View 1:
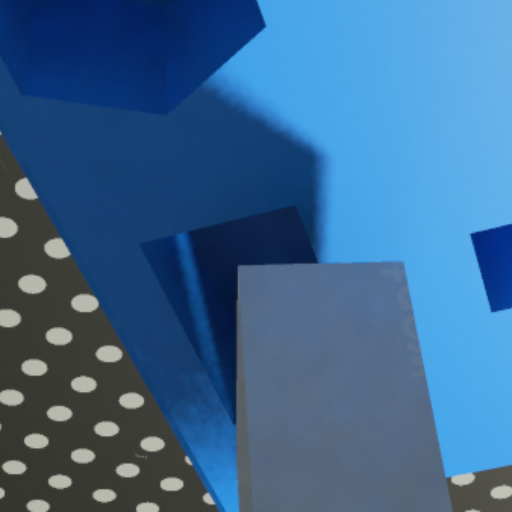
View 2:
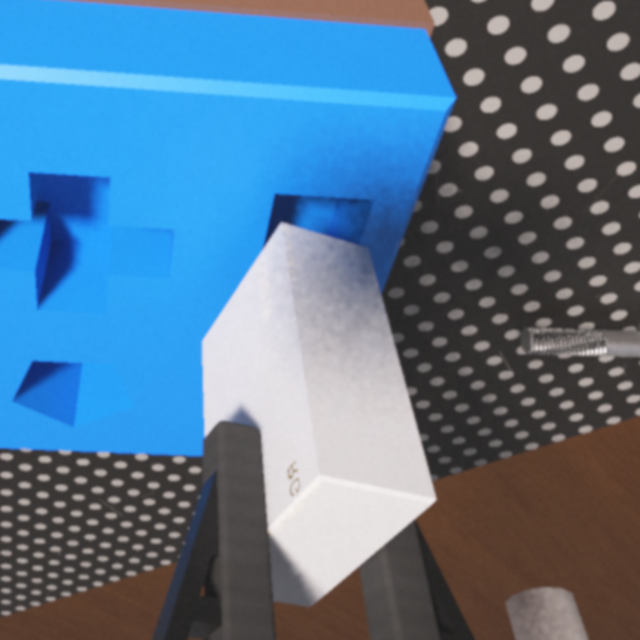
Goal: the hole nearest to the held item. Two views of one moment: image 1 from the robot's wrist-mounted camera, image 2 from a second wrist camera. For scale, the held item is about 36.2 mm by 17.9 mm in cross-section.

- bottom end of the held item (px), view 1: [312, 362]
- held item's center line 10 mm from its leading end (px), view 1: [320, 435]
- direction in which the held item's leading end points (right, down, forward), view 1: [-0.01, -0.66, 0.75]
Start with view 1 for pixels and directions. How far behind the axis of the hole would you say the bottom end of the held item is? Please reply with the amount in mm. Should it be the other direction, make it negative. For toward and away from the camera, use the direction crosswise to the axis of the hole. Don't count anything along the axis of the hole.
-2.0
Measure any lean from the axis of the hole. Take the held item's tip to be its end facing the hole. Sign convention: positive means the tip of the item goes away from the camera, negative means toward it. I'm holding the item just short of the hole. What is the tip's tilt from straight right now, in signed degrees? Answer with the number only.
-2
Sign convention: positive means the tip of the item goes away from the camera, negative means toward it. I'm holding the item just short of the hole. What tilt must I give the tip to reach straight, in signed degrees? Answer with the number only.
2
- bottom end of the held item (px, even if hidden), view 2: [280, 295]
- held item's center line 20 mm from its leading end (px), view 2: [292, 385]
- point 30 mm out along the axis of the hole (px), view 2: [327, 397]
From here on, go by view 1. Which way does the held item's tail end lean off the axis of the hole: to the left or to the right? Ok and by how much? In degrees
0 deg
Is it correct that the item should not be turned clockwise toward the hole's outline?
Yes
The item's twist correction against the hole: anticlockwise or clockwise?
The twist correction is anticlockwise.
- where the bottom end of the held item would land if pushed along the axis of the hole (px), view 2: [277, 263]
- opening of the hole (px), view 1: [261, 324]
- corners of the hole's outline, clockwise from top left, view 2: [274, 193], [374, 199], [334, 321], [248, 317]
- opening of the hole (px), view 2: [306, 262]
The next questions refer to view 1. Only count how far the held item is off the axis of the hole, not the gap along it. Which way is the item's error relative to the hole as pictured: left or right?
Right
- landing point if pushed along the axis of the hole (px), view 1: [306, 309]
